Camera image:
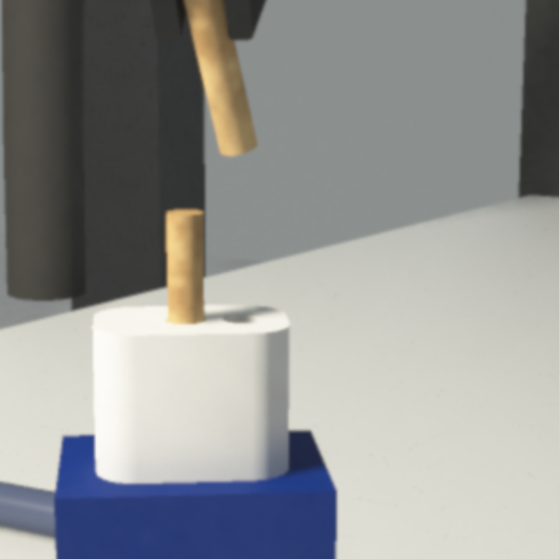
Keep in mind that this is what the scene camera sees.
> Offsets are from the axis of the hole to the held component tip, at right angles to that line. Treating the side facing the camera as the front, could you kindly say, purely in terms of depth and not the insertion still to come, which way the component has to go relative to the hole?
Toward the back

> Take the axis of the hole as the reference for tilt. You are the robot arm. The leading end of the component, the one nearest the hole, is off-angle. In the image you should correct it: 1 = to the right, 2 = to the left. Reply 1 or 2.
2

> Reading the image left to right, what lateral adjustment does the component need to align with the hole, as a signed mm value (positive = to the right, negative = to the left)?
+0.8 mm

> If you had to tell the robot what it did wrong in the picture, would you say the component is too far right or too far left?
I'd say it's too far left.

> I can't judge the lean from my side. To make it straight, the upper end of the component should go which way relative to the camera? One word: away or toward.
away

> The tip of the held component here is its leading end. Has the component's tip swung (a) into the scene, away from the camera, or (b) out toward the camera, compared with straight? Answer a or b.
a
